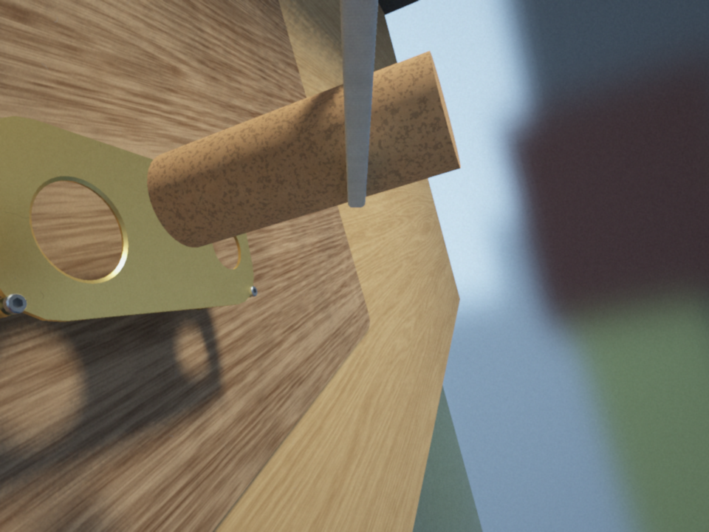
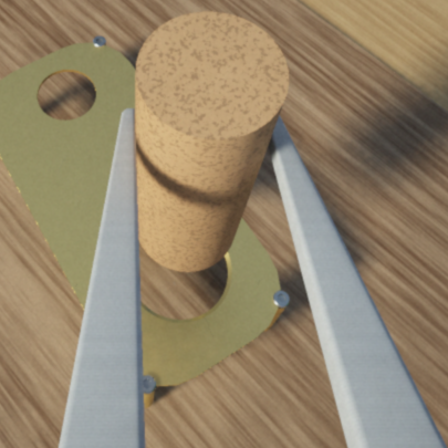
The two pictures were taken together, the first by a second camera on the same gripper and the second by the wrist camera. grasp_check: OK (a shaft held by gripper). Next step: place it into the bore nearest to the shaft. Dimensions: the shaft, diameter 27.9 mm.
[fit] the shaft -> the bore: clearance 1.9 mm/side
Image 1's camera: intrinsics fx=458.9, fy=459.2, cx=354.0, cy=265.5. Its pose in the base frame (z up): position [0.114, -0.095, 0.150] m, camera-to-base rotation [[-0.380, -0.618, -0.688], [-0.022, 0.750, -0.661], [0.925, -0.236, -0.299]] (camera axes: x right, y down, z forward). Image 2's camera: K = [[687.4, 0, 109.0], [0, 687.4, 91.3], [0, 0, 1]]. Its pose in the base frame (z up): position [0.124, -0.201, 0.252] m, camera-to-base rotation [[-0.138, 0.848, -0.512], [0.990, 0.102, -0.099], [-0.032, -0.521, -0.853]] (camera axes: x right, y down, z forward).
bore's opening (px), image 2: (178, 268)
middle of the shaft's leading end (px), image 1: (183, 200)
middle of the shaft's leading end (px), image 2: (185, 222)
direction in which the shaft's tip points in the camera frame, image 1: [-0.92, 0.24, 0.30]

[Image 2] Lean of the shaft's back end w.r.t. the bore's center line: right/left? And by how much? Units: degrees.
right, 0.1 degrees

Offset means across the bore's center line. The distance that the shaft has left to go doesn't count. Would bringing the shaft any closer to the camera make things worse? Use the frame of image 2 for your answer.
No

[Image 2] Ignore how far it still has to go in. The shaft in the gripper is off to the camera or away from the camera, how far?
Away from the camera, 1.9 mm.
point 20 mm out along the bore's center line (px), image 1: (134, 212)
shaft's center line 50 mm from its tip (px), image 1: (342, 146)
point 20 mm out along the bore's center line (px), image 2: (182, 248)
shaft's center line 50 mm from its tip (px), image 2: (199, 139)
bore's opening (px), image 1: (84, 229)
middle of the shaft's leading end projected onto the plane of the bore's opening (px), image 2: (178, 262)
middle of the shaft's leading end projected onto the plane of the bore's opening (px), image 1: (89, 233)
